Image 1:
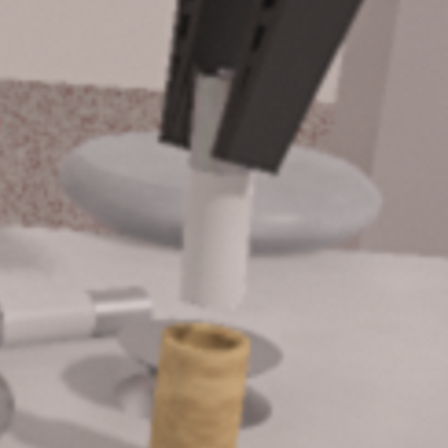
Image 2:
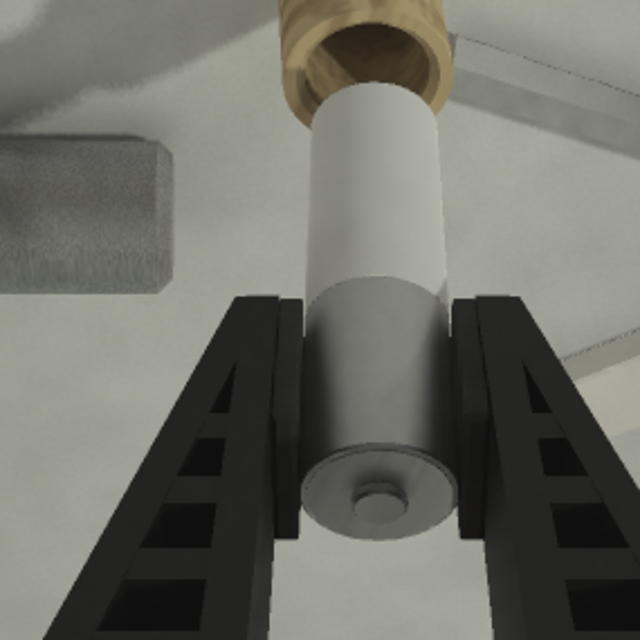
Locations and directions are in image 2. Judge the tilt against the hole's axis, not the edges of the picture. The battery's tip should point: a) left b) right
a

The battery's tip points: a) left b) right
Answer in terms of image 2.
b

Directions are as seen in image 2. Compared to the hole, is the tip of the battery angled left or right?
Right.
